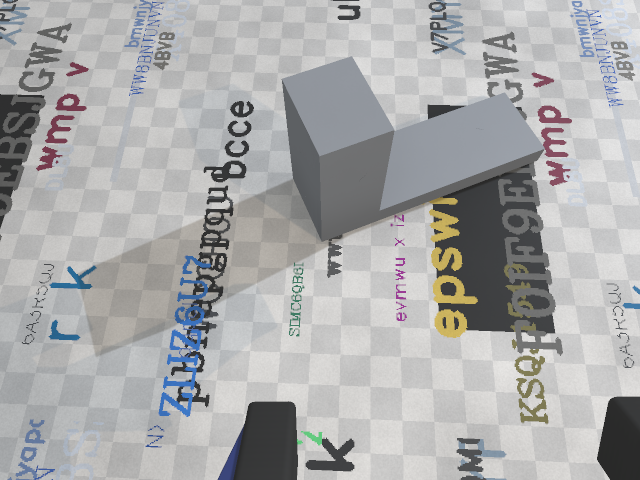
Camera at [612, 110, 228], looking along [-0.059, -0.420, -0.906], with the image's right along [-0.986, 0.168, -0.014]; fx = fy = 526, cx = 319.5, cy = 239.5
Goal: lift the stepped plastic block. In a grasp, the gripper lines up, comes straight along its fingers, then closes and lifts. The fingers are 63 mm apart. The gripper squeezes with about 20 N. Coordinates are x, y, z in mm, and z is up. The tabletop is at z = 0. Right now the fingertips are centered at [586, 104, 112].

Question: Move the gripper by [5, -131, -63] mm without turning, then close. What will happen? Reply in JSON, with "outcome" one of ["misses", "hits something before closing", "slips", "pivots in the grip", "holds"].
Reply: {"outcome": "holds"}

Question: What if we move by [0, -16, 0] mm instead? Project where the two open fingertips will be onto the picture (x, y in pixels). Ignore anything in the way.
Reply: [286, 358] and [572, 354]
